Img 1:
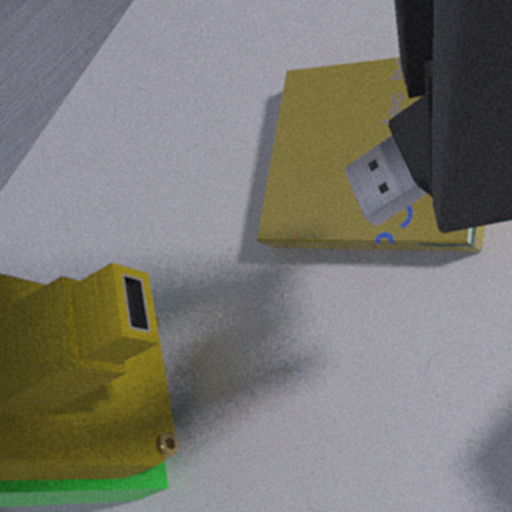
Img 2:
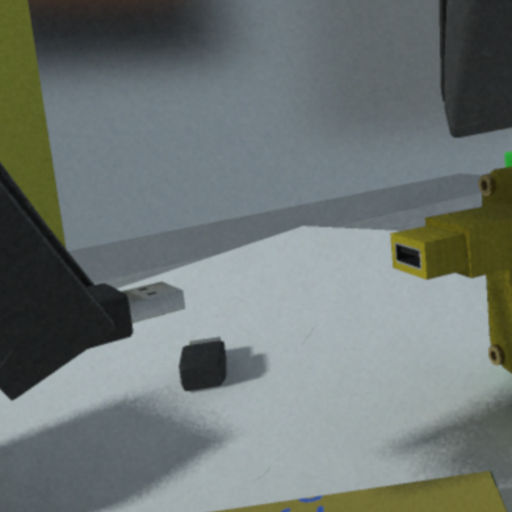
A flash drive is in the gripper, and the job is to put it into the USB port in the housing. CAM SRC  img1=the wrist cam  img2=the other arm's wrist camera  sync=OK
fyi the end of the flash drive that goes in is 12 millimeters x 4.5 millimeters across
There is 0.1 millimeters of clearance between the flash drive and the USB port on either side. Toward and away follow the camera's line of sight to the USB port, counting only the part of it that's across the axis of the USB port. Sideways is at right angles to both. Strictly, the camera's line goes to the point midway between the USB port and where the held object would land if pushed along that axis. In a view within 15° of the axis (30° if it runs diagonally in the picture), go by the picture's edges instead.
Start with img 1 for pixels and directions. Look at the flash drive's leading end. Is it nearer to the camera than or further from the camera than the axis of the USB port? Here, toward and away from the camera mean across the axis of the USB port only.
Nearer

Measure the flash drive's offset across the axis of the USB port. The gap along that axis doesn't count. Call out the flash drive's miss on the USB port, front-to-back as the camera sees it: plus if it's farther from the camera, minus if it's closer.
-4 mm

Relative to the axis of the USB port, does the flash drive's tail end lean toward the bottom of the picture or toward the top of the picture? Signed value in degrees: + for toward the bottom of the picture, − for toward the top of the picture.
-6

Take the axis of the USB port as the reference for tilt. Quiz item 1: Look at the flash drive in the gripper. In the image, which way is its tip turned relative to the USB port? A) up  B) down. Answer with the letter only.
B

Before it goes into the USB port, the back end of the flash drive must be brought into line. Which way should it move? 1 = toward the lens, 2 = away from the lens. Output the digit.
1
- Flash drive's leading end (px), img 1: x=360, y=197
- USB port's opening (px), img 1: x=136, y=303
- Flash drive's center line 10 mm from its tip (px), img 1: x=403, y=168
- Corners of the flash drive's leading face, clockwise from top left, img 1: x=343, y=168, x=355, y=176, x=377, y=227, x=364, y=219
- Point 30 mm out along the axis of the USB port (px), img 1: x=241, y=246
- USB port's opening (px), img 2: x=407, y=255
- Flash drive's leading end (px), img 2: x=174, y=294
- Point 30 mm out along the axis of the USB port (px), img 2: x=304, y=279
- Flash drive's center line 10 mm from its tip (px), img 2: x=128, y=306
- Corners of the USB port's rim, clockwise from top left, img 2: x=395, y=243, x=419, y=251, x=420, y=268, x=396, y=260
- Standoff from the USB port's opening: 60 mm
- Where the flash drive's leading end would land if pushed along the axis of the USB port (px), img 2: x=399, y=246
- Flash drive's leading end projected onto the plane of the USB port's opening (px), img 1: x=131, y=318

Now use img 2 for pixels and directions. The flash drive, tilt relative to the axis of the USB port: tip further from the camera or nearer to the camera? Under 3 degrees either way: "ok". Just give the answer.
Further
